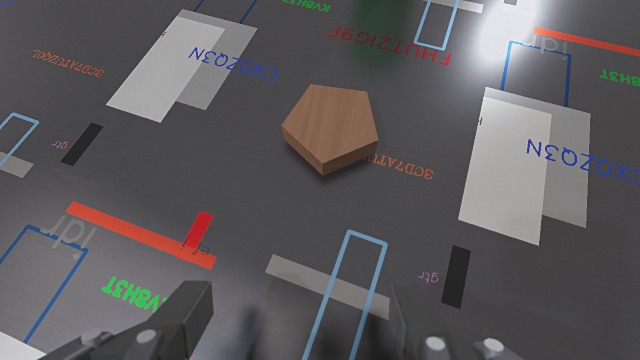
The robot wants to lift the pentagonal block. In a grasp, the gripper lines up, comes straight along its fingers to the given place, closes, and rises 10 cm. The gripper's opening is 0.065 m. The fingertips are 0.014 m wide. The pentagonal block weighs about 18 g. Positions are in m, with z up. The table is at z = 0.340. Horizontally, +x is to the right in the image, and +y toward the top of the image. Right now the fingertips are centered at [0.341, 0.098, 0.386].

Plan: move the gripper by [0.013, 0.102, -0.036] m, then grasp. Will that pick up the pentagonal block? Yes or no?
Yes

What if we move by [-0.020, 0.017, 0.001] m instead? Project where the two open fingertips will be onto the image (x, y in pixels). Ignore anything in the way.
[166, 250] and [332, 253]

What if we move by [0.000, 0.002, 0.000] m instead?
[213, 291] and [388, 295]
